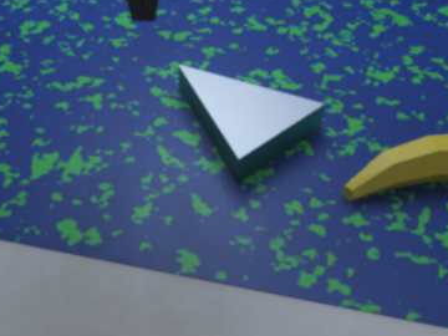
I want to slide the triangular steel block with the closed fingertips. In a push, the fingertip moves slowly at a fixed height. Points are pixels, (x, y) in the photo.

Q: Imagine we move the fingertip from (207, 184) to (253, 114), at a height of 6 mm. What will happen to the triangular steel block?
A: It slides, and turns counterclockwise by about 30° (seen from above).
